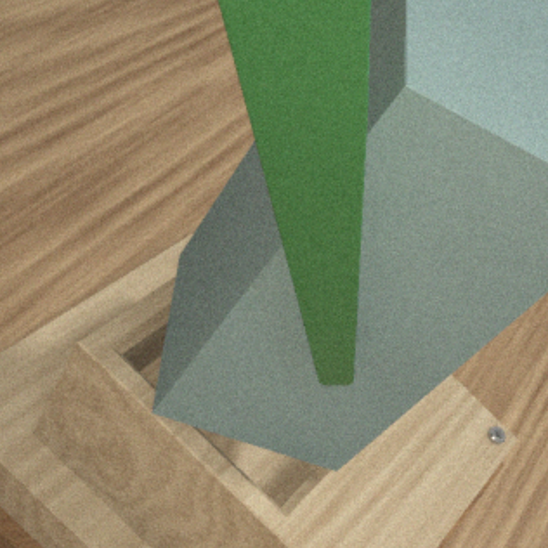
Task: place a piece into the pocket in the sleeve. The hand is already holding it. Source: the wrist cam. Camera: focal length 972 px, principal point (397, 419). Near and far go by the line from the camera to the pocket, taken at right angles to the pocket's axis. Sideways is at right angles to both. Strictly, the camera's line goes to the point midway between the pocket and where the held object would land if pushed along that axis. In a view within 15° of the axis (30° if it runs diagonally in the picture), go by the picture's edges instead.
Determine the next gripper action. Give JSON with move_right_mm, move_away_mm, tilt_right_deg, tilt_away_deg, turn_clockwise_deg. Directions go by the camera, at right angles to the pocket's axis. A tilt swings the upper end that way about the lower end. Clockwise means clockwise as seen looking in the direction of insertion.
{"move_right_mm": 2.9, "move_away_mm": 3.3, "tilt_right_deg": -3, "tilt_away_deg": -1, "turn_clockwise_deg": 34}
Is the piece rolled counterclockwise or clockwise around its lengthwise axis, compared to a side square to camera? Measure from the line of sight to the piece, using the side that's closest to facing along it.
Counterclockwise
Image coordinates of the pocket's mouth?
(269, 370)
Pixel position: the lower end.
(257, 362)
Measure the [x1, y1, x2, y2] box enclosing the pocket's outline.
[125, 256, 394, 503]
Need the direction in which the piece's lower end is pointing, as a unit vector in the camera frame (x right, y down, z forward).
[-0.54, 0.46, 0.71]
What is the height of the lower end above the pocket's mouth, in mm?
3.6
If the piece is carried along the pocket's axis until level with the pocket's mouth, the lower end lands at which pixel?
(249, 372)
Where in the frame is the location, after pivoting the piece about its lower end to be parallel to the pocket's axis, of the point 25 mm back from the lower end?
(314, 285)
